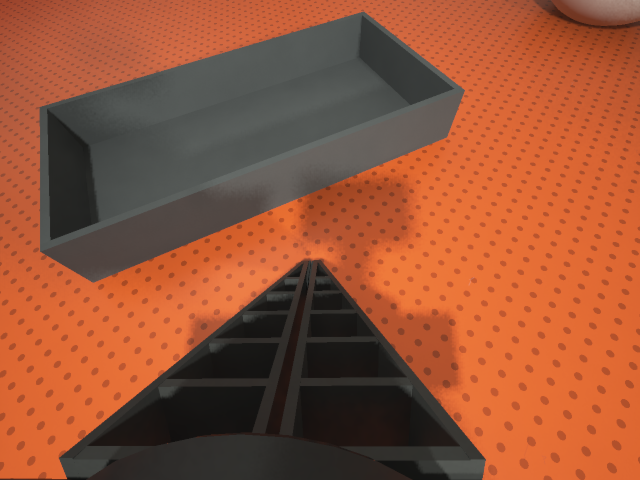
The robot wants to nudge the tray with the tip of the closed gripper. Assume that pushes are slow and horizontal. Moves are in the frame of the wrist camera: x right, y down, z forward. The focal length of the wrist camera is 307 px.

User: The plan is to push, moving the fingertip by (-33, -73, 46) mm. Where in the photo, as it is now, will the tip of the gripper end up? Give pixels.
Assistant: (260, 144)

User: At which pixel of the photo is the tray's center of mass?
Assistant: (255, 131)

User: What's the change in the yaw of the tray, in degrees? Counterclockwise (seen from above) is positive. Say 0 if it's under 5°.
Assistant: 0

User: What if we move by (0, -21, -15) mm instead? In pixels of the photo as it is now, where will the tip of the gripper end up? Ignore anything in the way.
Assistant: (310, 222)

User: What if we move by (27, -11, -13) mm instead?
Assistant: (372, 245)
